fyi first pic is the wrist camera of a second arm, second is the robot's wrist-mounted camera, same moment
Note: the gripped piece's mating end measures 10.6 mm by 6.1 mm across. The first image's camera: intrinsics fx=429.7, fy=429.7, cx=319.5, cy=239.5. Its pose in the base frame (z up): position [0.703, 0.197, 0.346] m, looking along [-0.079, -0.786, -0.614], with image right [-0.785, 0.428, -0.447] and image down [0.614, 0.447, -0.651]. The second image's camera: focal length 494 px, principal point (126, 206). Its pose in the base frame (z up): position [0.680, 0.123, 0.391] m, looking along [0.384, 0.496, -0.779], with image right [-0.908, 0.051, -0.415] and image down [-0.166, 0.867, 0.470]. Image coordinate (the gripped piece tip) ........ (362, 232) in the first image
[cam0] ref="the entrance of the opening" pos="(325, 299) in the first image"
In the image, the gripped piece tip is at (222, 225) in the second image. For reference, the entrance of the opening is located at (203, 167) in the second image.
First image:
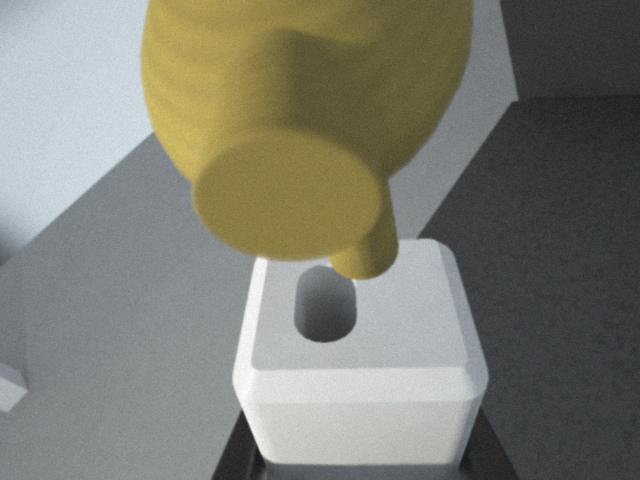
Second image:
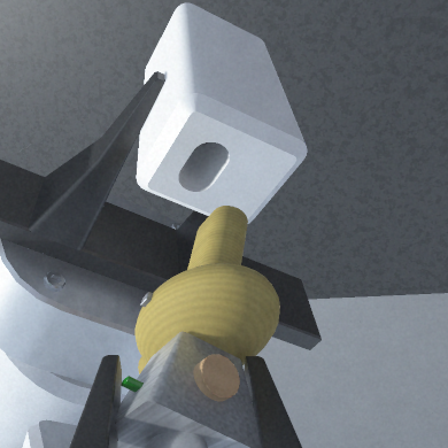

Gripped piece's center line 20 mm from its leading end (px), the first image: (301, 6)
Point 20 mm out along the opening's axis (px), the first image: (308, 139)
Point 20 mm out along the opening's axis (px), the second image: (210, 243)
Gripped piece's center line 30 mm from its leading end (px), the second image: (186, 392)
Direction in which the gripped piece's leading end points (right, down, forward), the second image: [0.28, -0.68, 0.68]
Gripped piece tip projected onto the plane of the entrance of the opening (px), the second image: (217, 184)
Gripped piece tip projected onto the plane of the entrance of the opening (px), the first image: (363, 313)
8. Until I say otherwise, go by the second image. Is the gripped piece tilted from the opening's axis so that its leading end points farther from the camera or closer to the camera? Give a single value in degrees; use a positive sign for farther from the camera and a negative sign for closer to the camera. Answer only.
-3.2
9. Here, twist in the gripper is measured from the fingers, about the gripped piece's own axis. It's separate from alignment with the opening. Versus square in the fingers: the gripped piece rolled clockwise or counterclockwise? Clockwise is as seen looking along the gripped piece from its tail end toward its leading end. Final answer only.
Clockwise
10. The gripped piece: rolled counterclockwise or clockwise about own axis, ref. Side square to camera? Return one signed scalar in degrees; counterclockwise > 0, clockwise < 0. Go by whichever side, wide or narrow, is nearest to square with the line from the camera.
-22.2
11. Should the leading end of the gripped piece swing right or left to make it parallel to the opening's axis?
Left
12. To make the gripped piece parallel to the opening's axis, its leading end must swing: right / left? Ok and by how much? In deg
Left, 13.6 deg
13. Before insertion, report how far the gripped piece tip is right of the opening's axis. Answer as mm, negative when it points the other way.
2
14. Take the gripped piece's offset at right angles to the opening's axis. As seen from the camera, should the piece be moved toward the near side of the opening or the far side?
near
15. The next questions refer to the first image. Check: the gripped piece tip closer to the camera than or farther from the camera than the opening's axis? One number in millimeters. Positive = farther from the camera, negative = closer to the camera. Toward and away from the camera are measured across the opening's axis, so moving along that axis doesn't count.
-2
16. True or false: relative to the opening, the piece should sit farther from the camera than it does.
True
